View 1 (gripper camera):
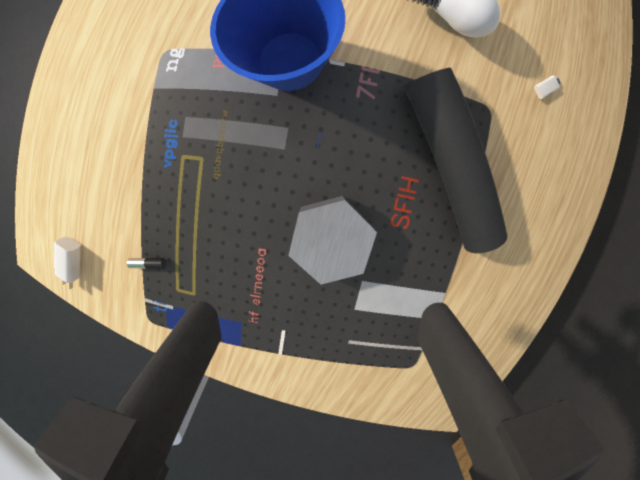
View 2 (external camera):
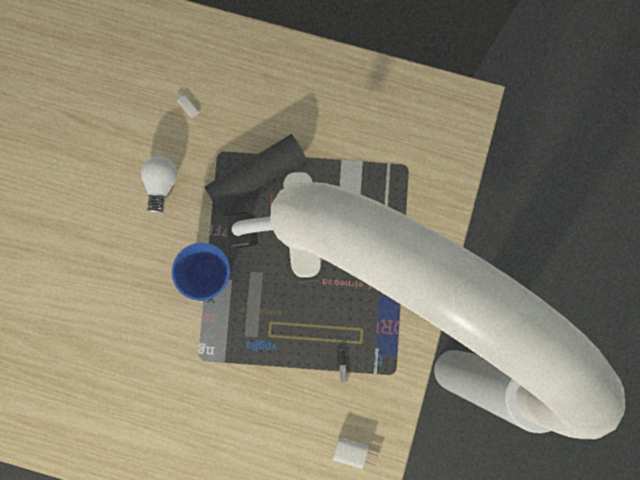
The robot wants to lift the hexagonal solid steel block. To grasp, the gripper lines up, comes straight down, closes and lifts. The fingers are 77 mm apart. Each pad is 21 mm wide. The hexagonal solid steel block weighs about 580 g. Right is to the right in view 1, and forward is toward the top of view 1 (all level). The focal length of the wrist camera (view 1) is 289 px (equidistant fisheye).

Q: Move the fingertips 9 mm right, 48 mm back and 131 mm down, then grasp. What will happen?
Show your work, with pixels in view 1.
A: Open fingertips: (285, 286) and (374, 286)
Their height above the table: 15 mm
Way in: clear.
The fingers overlap it by 7 mm from their tips.
They only catch its edge, so the first finger pushes it aside.
Answer: A finger catches its edge, and pushes it aside.

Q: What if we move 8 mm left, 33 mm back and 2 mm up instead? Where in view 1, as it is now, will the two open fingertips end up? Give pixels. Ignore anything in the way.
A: (214, 385) and (389, 389)

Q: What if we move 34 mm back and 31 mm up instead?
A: (215, 441) and (423, 442)
